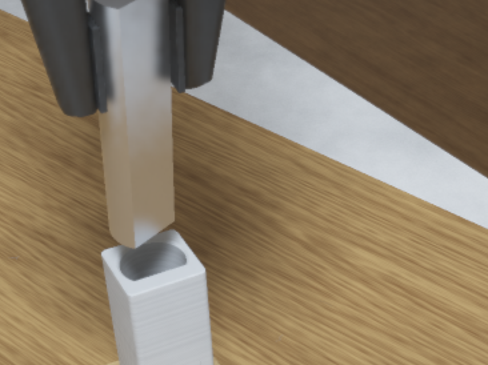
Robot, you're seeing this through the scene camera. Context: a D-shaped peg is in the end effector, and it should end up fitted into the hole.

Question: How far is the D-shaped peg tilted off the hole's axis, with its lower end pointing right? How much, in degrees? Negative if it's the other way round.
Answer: -3
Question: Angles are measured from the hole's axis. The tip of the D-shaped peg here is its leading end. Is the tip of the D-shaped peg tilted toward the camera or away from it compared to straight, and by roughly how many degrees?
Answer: Away from the camera, 11°
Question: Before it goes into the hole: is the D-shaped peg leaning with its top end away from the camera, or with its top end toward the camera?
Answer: toward
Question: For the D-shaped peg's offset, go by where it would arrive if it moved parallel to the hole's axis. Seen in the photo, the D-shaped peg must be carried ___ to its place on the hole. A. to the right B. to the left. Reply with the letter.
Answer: A
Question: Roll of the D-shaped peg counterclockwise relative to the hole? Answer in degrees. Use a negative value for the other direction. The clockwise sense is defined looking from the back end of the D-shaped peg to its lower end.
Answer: 21
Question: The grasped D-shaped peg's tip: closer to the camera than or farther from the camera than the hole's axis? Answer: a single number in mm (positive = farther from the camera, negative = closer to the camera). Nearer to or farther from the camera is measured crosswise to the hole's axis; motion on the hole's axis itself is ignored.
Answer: 1
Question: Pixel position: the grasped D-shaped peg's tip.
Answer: (142, 225)
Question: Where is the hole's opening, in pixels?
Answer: (152, 260)
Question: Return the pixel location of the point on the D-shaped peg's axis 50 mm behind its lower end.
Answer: (133, 75)
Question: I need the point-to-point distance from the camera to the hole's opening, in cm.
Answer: 29.7 cm
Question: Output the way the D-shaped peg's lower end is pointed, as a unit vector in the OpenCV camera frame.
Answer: [-0.08, 0.64, 0.76]
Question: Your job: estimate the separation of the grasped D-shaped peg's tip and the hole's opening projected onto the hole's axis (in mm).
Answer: 12 mm
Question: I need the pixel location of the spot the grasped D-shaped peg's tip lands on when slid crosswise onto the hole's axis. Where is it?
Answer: (148, 225)
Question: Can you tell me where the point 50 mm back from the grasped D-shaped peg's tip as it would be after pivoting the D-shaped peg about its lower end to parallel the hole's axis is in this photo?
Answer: (119, 54)
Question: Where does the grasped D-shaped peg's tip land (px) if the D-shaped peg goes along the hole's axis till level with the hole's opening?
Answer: (146, 259)
